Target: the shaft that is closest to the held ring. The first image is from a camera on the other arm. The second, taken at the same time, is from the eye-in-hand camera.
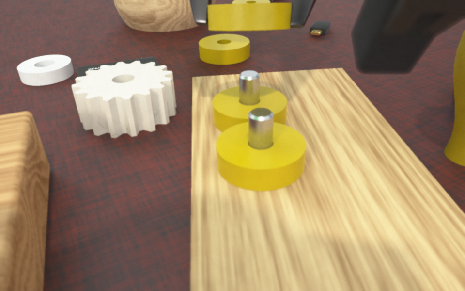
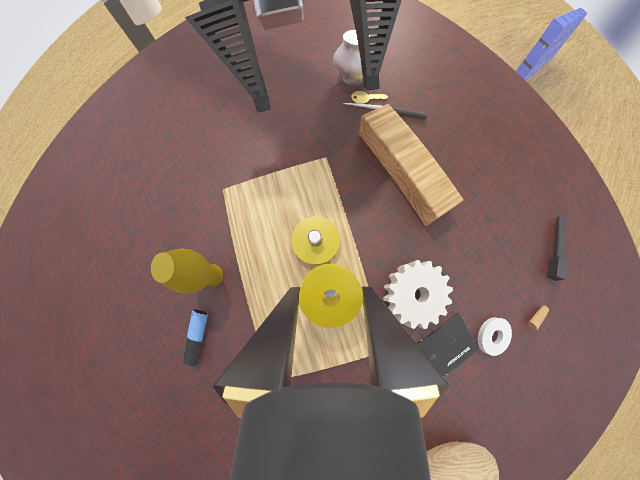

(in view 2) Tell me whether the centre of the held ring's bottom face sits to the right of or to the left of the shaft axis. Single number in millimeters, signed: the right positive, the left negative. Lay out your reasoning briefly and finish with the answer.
Leading end at [330, 293], shaft at [330, 290]
Gap along the axis ≈ 21.4 mm
Pushed straight on, it lands at [330, 292]
Its miss has a component of 0.0 px to the right
Scale that way ≈ 1.4 px/mm
Offset = 0.0 / 1.4 = 0.0 mm
=> 0.0
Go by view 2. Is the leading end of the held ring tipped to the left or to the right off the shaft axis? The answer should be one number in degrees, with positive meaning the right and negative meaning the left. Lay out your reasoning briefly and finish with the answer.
Leading end at [330, 293]
10 mm back along its center line: [331, 297]
If it were straight, that would be at [330, 293]
The difference has a component of 0.7 px to the right
At about 1.68 px/mm, that's 0.7 / 1.68 = 0.4 mm
Its tail end leans asin(0.4 / 10) = 2° that way, so its leading end points to the left
=> -2
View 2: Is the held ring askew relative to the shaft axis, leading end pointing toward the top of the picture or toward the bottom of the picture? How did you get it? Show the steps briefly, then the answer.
Leading end at [330, 293]
10 mm back along its center line: [331, 297]
If it were straight, that would be at [330, 293]
The difference has a component of 4.0 px toward the bottom of the picture
At about 1.67 px/mm, that's 4.0 / 1.67 = 2.4 mm
Its tail end leans asin(2.4 / 10) = 14° that way, so its leading end points toward the top of the picture
=> Up
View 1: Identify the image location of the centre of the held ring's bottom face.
[249, 29]
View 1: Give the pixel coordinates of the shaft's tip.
[249, 73]
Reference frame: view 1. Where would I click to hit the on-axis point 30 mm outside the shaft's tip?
[248, 11]
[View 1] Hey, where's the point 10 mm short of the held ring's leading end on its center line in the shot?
[249, 6]
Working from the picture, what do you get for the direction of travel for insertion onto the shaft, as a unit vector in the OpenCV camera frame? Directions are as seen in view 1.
[0.03, 0.84, 0.54]
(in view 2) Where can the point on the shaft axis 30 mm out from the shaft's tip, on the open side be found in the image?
[330, 290]
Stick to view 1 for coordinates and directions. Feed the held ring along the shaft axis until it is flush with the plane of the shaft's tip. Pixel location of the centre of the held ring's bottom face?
[249, 72]
